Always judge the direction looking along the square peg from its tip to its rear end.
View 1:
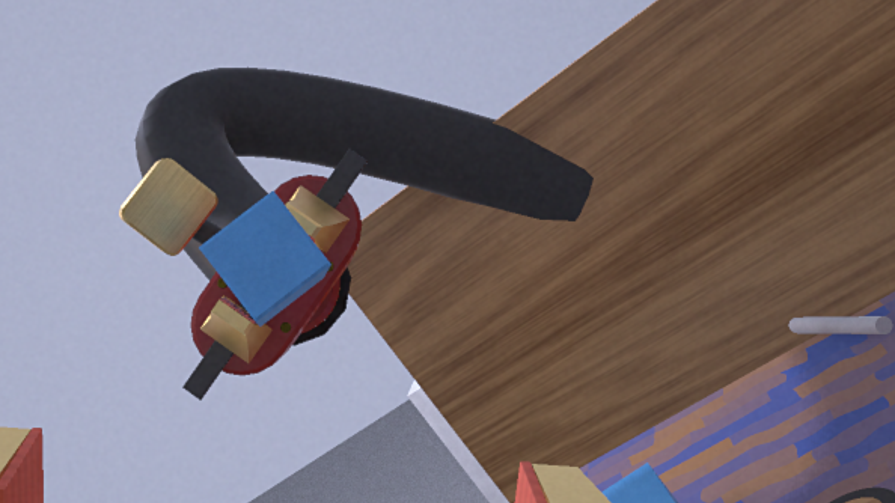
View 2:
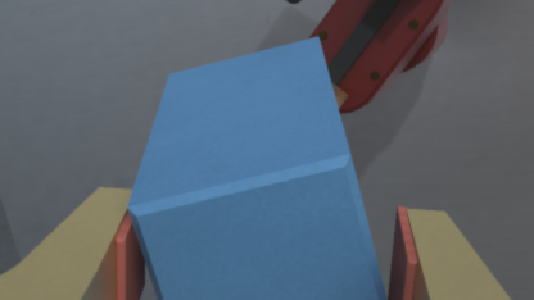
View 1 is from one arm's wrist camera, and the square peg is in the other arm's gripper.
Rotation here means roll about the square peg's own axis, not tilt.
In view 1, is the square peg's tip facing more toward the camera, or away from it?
Toward

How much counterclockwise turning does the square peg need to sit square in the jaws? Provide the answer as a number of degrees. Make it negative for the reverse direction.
17
